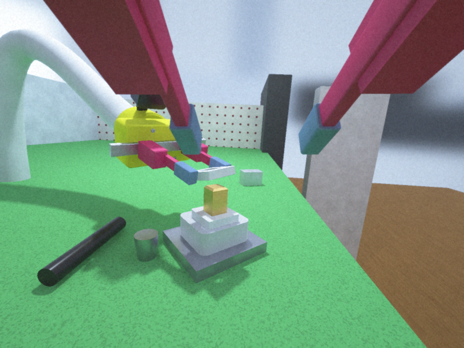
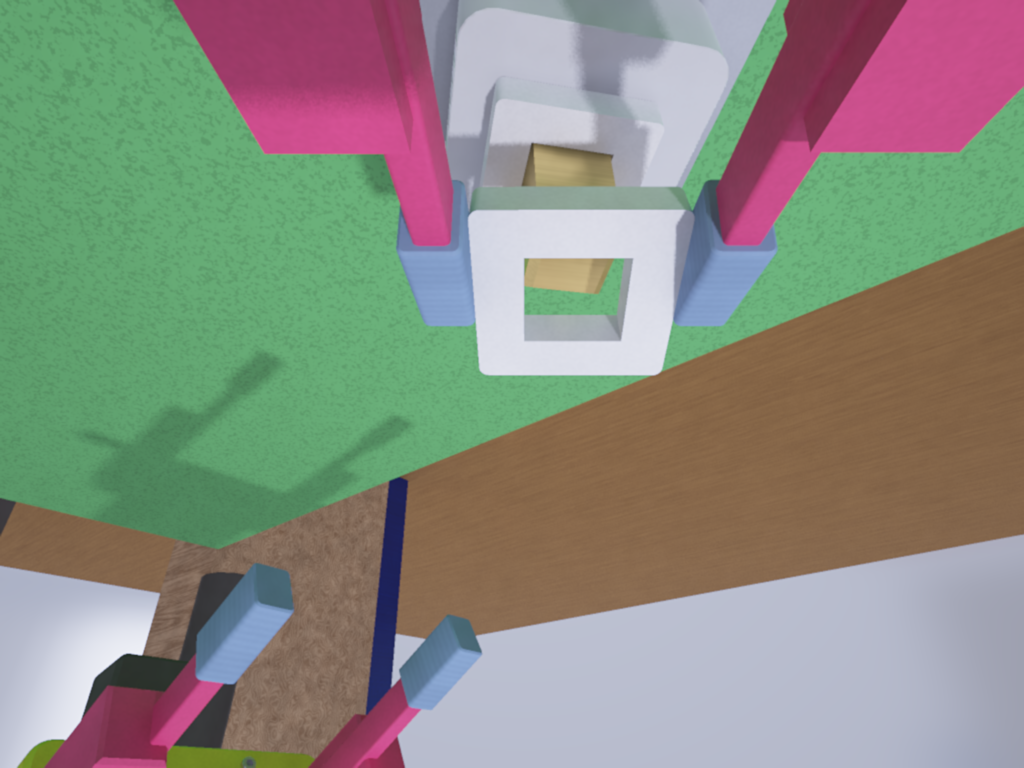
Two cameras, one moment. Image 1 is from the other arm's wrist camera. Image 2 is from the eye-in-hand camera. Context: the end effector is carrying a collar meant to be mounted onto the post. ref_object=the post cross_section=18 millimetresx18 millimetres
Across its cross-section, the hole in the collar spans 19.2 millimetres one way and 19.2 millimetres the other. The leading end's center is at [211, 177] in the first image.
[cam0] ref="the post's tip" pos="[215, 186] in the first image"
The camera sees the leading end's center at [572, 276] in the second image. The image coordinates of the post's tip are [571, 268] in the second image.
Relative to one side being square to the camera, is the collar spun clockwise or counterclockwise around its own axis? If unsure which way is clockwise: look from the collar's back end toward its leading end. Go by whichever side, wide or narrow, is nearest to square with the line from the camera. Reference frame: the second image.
clockwise

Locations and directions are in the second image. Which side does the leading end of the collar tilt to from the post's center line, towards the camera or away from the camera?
away

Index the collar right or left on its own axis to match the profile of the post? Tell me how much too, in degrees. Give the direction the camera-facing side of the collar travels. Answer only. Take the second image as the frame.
11° right

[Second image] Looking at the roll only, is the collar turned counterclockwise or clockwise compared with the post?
counterclockwise

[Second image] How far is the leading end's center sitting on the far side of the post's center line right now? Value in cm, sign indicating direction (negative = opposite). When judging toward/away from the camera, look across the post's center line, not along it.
-0.7
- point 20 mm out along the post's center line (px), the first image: [216, 167]
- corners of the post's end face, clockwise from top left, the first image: [206, 185], [217, 183], [225, 187], [213, 188]
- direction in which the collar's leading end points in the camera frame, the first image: [0.13, 0.99, 0.10]
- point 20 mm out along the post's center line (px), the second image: [579, 343]
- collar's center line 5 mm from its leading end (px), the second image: [574, 291]
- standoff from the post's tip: 0.8 cm
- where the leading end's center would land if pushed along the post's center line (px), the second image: [569, 245]
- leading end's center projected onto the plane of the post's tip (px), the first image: [210, 185]

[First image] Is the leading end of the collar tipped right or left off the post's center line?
right

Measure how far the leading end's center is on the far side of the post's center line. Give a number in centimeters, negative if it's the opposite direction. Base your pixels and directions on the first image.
0.4

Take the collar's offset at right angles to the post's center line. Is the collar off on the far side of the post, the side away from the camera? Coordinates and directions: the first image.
Yes
